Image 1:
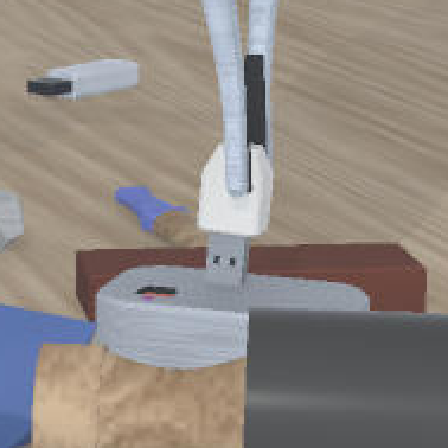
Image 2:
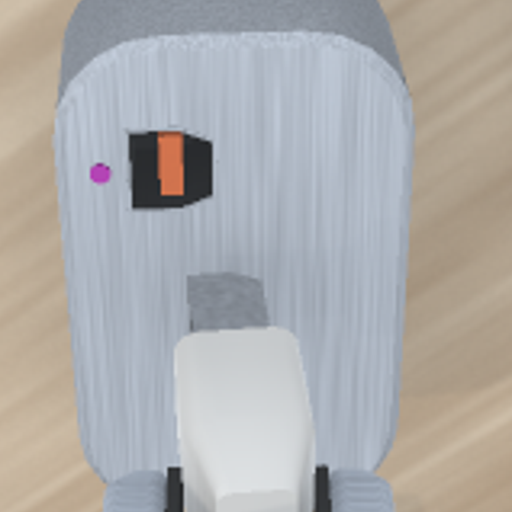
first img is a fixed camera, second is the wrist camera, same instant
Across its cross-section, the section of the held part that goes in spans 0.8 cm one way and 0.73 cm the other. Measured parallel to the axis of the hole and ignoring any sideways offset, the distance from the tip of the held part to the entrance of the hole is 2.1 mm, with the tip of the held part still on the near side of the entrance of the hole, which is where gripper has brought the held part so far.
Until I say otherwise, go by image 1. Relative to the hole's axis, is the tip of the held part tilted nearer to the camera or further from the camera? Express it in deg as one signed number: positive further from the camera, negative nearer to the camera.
-2

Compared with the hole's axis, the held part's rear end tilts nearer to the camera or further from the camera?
Further

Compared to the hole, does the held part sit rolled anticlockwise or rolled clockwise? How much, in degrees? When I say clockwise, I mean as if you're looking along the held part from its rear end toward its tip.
0°

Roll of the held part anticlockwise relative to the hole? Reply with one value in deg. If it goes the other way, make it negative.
0

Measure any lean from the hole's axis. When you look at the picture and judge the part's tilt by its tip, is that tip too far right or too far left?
The tip is too far left.

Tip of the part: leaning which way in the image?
Left

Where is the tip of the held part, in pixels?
[226, 283]

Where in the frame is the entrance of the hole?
[157, 291]

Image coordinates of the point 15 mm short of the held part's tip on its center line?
[233, 215]

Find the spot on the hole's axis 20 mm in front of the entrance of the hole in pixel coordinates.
[159, 201]

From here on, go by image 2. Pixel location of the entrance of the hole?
[171, 170]

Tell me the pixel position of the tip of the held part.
[224, 303]

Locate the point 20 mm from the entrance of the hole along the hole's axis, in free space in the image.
[174, 288]

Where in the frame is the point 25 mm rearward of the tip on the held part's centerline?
[250, 481]

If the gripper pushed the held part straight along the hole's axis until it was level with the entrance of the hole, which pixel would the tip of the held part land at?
[223, 291]

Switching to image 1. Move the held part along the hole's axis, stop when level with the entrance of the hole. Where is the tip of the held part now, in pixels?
[226, 292]

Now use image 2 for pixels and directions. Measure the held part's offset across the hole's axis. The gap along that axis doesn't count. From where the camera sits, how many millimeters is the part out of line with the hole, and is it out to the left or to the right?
4.5 mm, to the right
